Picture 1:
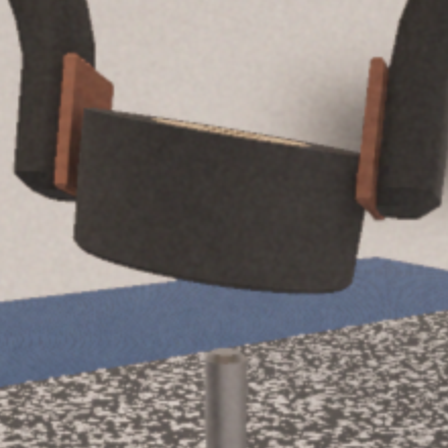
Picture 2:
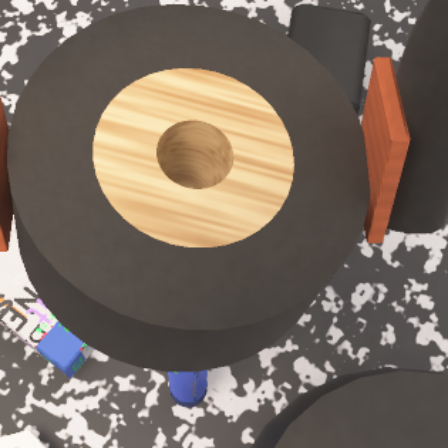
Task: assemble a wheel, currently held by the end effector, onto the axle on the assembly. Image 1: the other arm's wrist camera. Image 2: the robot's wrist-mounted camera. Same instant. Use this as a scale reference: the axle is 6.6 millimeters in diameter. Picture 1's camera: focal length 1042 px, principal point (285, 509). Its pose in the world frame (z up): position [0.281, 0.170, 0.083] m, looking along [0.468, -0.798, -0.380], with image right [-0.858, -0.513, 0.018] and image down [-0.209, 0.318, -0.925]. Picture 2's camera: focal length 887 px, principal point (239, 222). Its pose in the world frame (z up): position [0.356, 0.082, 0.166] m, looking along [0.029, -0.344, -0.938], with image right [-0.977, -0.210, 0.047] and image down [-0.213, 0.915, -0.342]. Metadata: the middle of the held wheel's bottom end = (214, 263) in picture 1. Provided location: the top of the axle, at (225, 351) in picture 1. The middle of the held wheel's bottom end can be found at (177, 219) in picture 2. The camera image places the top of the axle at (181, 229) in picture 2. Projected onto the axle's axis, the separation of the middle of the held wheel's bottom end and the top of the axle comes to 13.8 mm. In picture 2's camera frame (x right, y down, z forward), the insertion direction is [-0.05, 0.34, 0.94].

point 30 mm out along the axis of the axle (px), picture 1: (224, 144)
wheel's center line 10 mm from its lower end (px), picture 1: (223, 192)
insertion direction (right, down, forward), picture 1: [-0.02, 0.92, 0.38]
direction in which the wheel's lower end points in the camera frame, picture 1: [-0.16, 0.92, 0.35]
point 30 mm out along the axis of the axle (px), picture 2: (177, 140)
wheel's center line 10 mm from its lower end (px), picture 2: (186, 185)
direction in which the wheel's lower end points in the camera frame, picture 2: [-0.17, 0.40, 0.90]
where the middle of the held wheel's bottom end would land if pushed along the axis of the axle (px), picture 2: (179, 252)
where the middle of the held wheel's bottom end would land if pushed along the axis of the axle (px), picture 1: (215, 356)

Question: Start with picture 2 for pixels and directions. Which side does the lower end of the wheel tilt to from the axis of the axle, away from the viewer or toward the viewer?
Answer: toward

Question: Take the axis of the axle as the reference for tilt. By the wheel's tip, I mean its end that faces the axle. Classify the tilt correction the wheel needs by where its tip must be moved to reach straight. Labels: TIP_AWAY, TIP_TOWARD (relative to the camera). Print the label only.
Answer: TIP_AWAY

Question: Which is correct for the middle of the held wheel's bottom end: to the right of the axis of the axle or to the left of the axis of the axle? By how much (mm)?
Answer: 0.5 mm left

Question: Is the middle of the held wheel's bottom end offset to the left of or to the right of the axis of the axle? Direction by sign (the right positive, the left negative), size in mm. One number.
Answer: -0.5

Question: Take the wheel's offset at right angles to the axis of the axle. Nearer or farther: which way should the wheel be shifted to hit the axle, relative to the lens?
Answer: Farther
